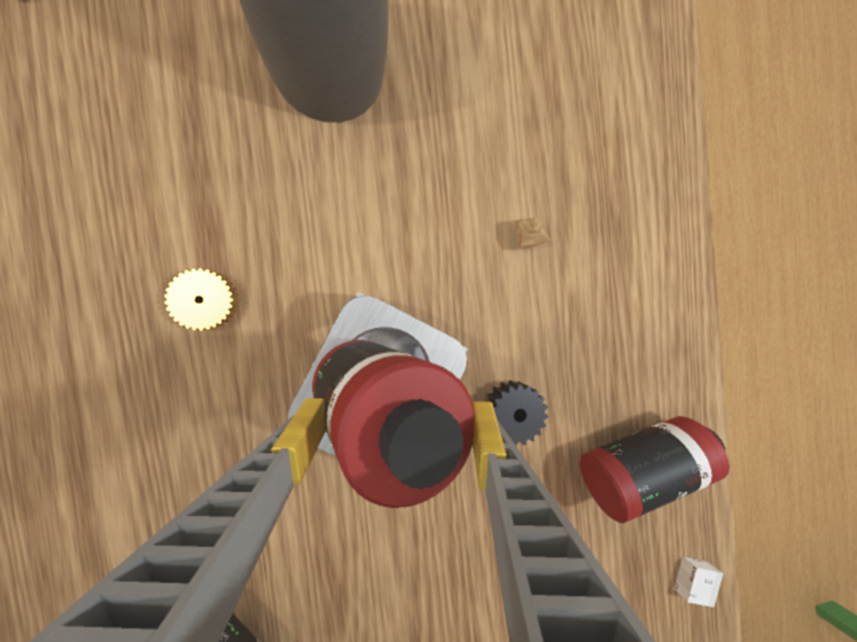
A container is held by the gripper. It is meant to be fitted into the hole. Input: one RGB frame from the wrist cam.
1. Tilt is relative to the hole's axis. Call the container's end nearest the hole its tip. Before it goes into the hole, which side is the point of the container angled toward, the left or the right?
It's angled toward the left.
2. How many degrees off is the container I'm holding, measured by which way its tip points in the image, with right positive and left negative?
-15°
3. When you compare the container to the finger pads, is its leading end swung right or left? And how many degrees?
Left, 25°
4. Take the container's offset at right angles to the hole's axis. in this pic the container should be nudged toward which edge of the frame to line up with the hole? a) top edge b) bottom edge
a
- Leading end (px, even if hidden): (357, 383)
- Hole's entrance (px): (384, 374)
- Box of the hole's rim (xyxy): [339, 330, 428, 418]
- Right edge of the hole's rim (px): (428, 372)
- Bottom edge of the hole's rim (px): (384, 418)
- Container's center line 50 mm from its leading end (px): (379, 403)
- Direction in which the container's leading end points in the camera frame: [-0.41, -0.03, 0.91]
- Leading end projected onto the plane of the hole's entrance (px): (358, 380)
